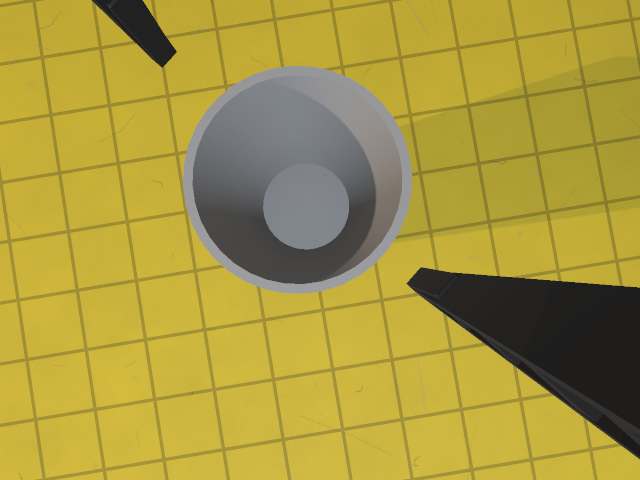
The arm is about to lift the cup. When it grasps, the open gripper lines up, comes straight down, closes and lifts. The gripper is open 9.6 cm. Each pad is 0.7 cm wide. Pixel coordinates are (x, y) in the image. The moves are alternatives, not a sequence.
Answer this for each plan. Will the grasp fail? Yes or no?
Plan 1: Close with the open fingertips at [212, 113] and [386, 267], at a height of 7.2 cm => No
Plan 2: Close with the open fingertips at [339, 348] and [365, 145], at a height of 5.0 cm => Yes
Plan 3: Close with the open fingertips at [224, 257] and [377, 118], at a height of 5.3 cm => No
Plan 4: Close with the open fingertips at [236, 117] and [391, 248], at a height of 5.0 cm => No
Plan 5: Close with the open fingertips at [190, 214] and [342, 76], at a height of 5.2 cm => Yes
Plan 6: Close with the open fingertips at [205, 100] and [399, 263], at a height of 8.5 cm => No
